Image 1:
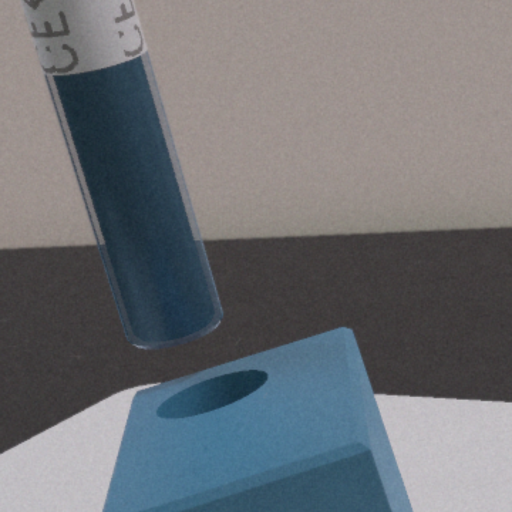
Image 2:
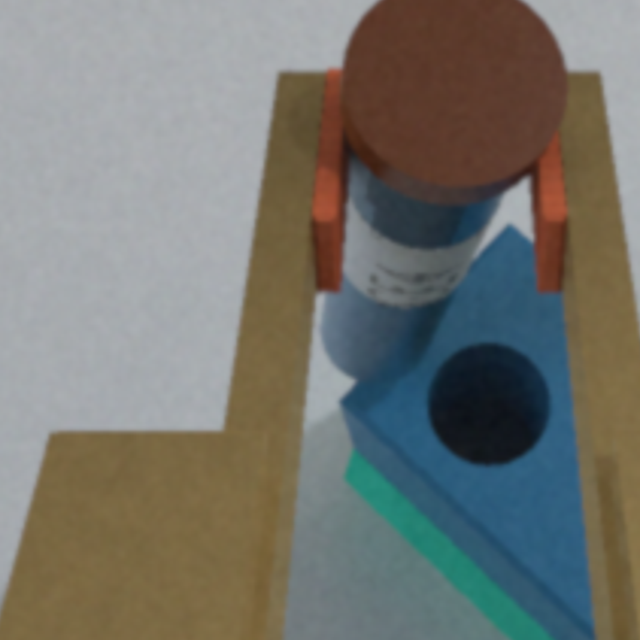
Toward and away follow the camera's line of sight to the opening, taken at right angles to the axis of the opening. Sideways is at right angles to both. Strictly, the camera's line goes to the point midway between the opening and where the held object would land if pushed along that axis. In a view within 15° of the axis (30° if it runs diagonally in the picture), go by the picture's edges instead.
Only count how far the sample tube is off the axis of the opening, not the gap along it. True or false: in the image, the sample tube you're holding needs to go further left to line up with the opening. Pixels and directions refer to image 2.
False

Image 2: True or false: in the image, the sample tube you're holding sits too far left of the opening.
True

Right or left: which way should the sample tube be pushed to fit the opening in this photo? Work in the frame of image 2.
It should be pushed to the right.

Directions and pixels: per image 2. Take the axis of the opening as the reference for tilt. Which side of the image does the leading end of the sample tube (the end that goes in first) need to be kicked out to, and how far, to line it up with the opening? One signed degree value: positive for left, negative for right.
-6°

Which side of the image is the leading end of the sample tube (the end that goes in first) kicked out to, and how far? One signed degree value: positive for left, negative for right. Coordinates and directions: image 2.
6°

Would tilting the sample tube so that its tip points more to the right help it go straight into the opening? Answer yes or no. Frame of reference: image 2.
yes

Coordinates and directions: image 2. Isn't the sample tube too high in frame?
Yes

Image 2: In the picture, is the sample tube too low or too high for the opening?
It's too high in the picture.

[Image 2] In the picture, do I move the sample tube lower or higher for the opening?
Move it lower in the picture.
